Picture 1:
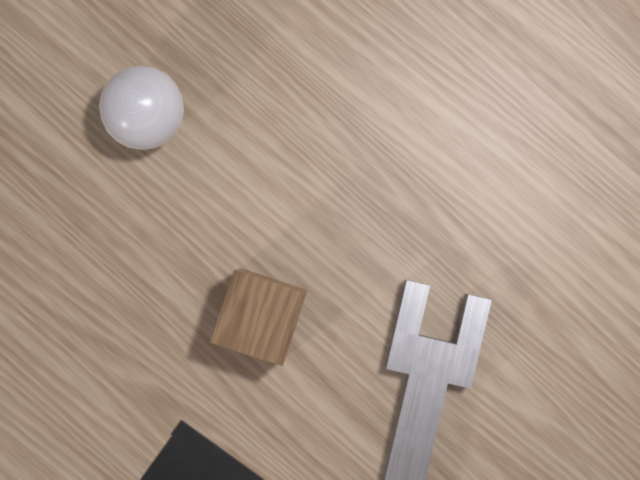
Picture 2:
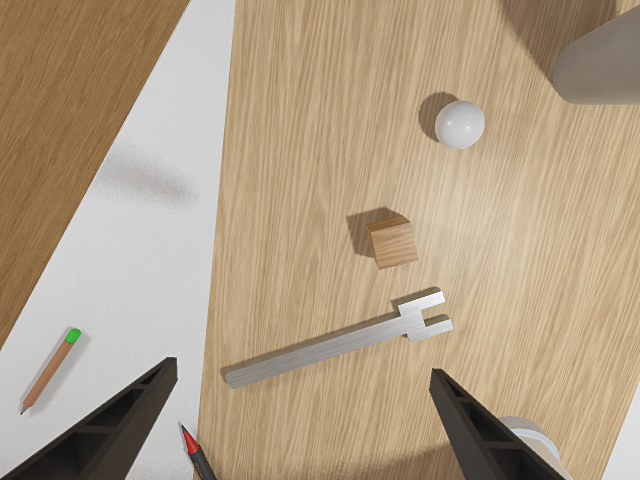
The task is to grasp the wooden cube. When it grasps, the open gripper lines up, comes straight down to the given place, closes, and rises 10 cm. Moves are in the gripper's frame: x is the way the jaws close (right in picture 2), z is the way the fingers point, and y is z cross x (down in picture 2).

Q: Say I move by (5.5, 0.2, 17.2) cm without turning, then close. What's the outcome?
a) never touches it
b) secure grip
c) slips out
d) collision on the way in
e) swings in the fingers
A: b
